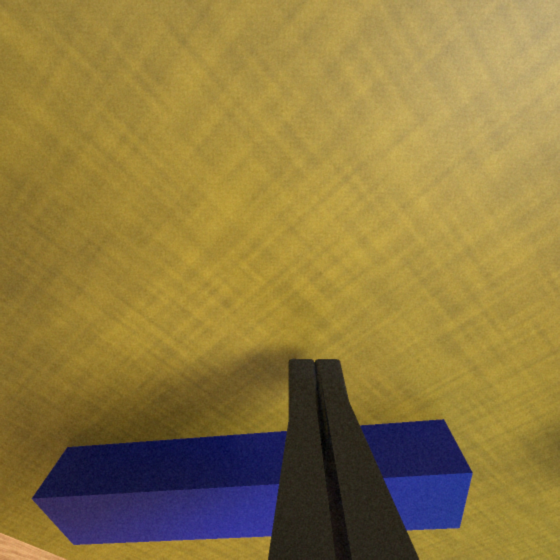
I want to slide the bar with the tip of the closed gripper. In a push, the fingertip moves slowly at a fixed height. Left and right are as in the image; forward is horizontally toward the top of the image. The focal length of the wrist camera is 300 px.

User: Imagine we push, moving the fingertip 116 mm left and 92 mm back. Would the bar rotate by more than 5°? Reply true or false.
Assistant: true

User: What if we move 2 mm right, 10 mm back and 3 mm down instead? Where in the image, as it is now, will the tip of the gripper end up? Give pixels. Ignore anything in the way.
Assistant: (316, 388)

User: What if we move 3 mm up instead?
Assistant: (314, 382)

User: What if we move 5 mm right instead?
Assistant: (325, 376)

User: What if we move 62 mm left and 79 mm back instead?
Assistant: (181, 491)
